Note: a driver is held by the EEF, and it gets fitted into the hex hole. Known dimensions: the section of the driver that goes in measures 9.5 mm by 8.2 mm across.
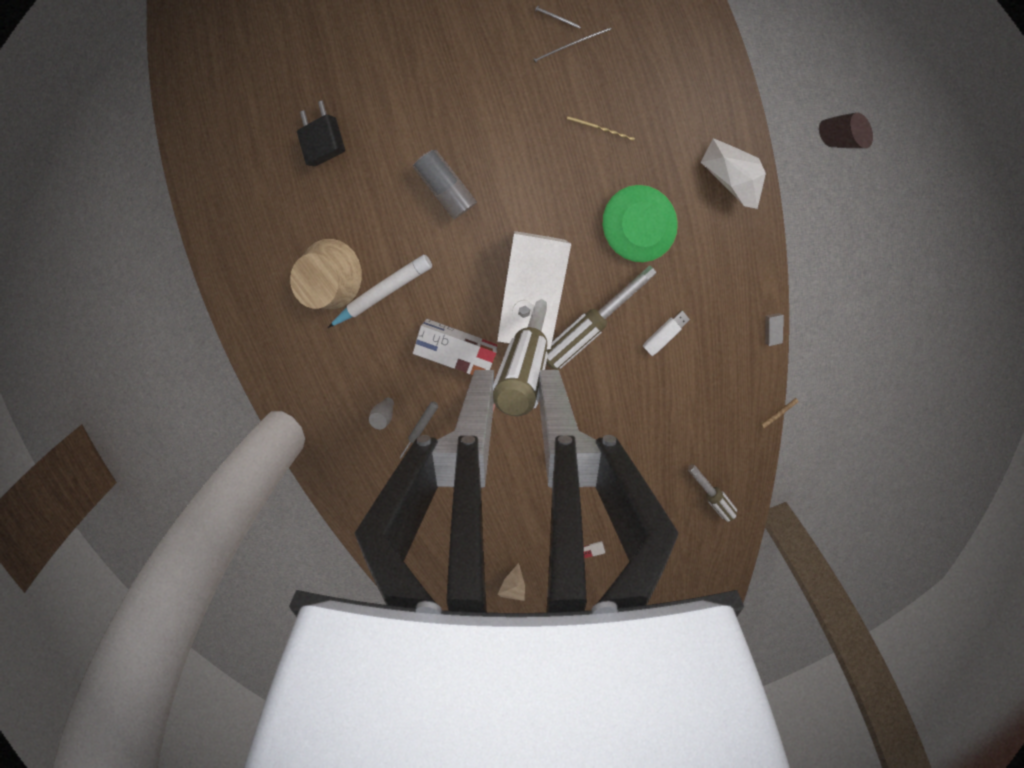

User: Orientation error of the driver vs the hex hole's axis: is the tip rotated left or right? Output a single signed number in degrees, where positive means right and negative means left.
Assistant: 9
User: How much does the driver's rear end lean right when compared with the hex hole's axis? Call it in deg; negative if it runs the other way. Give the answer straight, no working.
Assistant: -9
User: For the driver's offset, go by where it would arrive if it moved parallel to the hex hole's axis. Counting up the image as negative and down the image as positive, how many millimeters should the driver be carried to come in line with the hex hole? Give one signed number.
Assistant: +8 mm
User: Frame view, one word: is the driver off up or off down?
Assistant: up
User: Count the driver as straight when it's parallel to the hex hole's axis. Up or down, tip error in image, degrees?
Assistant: Up 7°
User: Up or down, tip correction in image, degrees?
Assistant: Down 7°
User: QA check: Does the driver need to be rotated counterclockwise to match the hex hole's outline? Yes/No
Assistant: No
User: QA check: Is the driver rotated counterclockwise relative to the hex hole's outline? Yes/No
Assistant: Yes
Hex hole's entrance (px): (524, 311)
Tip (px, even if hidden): (541, 304)
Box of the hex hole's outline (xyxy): [518, 305, 530, 317]
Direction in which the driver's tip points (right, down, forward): [0.16, -0.55, 0.82]
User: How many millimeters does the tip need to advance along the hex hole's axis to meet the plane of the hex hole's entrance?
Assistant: Can't tell exactly at this size: about 0 to 17 mm. A closer look would help.
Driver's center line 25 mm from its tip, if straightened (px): (543, 313)
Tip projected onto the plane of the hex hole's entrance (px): (540, 301)
